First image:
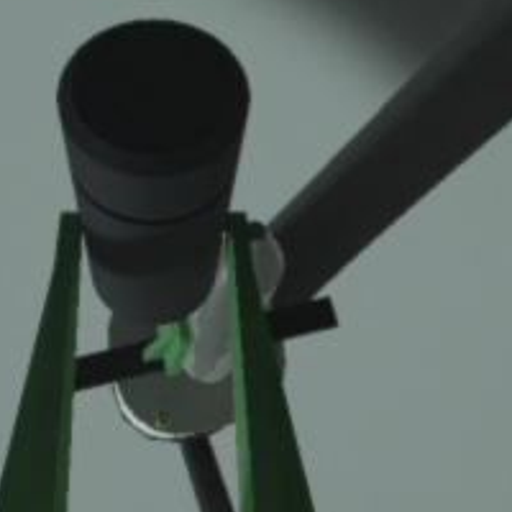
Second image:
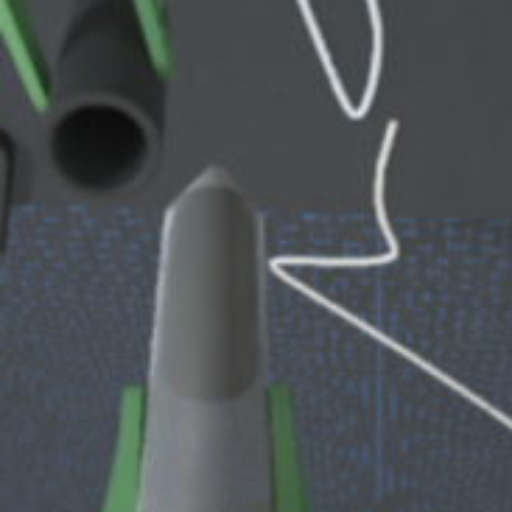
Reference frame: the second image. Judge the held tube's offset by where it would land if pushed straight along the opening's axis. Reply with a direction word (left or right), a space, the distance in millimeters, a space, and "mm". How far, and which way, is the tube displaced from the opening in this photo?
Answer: right 22 mm
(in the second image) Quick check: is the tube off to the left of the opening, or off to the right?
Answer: It's off to the right.
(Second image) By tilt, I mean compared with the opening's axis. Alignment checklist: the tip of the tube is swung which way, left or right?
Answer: right
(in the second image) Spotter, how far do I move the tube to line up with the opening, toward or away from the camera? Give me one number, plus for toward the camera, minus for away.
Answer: +2 mm
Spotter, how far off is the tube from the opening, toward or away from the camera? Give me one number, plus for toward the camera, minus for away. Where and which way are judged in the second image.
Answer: -2 mm
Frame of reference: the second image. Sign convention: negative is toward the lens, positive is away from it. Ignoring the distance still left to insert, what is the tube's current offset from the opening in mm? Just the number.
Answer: 2
